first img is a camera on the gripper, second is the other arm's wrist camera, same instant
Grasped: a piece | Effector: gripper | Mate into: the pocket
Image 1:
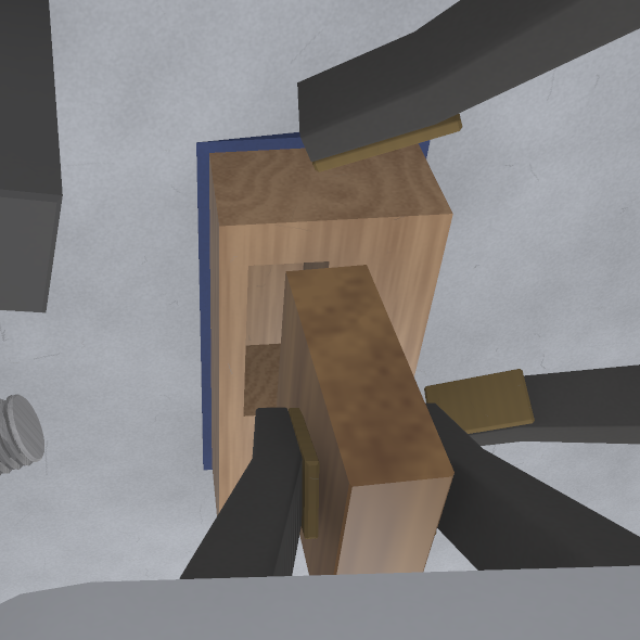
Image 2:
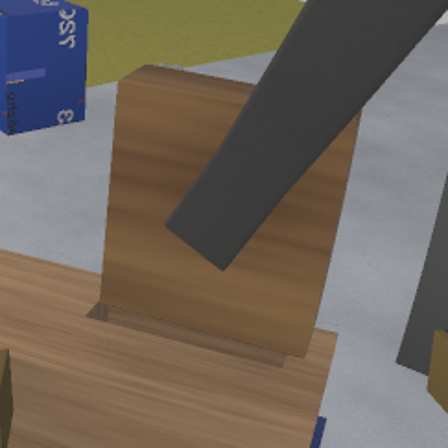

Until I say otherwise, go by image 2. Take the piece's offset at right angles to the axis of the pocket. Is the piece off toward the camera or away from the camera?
toward the camera
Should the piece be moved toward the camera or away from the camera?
away from the camera
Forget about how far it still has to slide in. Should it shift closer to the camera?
No
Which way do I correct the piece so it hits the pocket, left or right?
left
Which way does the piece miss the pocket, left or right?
right
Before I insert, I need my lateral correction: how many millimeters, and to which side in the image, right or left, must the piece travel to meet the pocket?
3.3 mm, left
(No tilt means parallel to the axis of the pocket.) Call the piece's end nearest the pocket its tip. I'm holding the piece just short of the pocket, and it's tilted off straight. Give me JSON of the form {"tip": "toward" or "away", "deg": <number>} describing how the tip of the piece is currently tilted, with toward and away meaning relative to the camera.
{"tip": "away", "deg": 2.6}
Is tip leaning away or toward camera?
away
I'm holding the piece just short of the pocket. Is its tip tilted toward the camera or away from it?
Away from the camera.
